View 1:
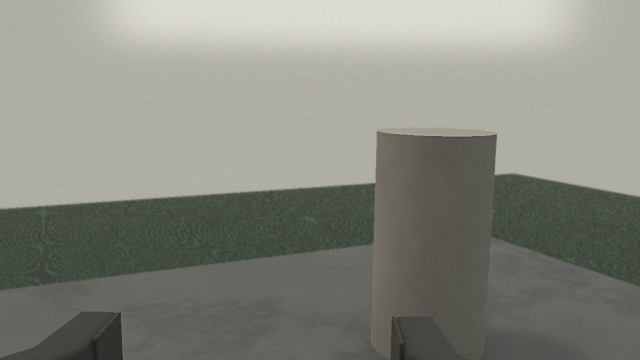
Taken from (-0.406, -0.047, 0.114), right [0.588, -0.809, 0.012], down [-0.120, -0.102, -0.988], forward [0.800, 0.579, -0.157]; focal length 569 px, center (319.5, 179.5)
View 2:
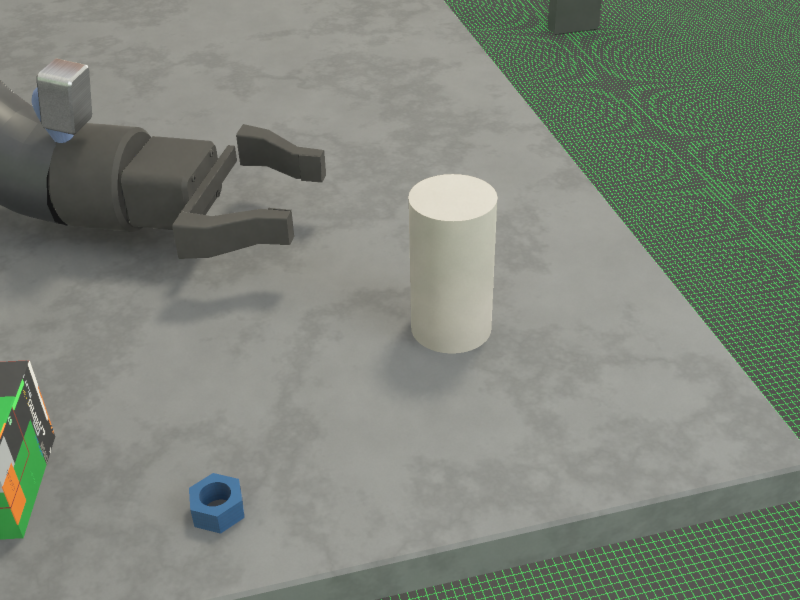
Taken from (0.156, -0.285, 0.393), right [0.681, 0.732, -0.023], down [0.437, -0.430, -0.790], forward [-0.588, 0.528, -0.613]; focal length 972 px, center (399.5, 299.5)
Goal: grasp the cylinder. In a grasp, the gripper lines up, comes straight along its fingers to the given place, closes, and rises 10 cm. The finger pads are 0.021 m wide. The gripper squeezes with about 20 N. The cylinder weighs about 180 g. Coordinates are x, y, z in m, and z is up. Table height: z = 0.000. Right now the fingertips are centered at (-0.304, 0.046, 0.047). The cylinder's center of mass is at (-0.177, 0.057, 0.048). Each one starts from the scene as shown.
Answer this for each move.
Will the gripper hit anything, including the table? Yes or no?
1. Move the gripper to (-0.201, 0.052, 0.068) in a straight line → No
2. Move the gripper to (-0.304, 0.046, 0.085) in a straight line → No
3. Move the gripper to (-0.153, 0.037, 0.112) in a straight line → Yes
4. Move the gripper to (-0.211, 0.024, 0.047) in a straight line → No
